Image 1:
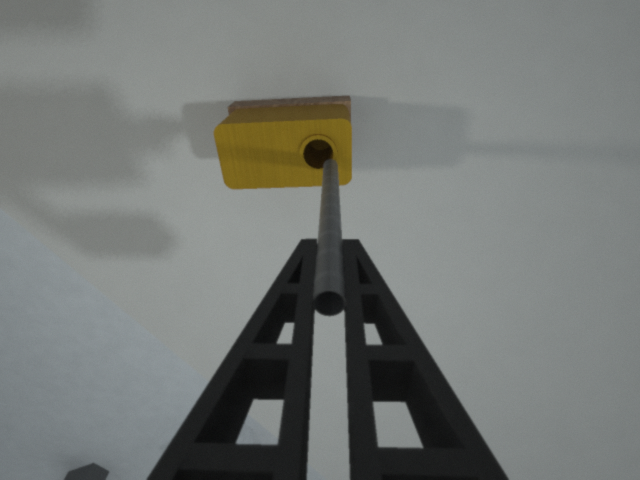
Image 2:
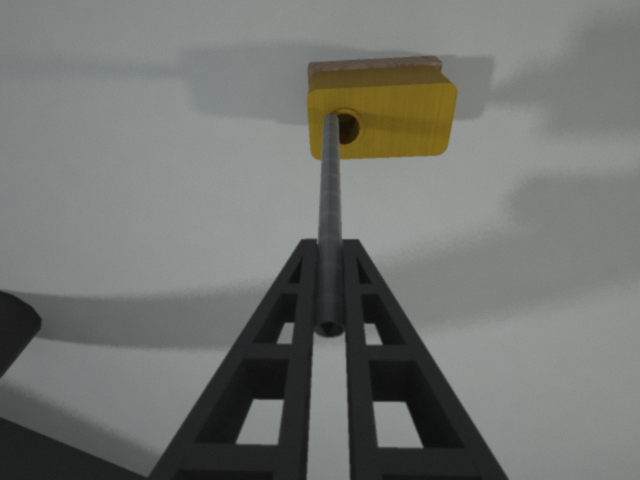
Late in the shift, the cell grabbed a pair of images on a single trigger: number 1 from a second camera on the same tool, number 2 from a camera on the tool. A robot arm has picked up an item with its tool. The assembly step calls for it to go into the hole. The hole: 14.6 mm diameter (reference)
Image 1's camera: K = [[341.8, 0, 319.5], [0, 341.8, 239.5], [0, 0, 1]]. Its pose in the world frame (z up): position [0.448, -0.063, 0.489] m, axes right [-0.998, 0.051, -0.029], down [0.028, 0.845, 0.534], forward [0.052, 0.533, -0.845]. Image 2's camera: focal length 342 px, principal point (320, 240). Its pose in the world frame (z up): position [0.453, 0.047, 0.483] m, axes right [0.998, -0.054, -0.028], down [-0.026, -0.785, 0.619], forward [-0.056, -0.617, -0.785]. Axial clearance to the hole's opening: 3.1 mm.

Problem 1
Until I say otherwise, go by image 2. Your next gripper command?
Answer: Swing the item's tail end 5° nearer to the camera, pivoting on its tip. Shift the item 6 mm to the right and 5 mm further from the camera. Then slide it straight in.
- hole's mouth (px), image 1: (318, 154)
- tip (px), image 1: (330, 166)
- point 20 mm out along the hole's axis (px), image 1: (316, 169)
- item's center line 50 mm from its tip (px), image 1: (330, 204)
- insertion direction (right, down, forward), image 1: [0.03, -0.53, 0.84]
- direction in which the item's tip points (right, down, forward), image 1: [0.03, -0.46, 0.89]
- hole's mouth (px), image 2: (343, 129)
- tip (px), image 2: (330, 121)
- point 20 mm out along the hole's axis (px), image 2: (345, 146)
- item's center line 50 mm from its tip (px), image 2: (330, 185)
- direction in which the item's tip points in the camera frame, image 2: [0.03, -0.69, 0.73]
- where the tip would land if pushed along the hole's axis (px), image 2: (330, 118)
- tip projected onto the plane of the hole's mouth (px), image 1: (330, 164)
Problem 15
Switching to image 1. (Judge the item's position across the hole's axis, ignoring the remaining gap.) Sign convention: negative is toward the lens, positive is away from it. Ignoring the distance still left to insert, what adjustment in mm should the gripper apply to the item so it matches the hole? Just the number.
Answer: -5
